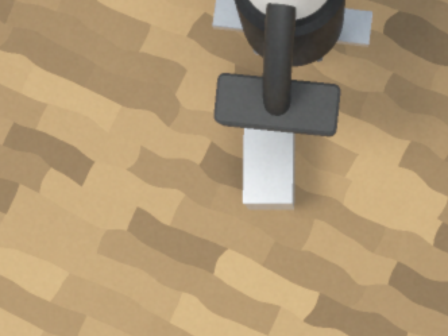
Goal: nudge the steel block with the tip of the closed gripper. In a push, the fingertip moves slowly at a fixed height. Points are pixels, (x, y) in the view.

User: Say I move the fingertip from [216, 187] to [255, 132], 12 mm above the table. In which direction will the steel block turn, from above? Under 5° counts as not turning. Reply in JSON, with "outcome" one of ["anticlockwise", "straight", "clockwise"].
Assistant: {"outcome": "clockwise"}
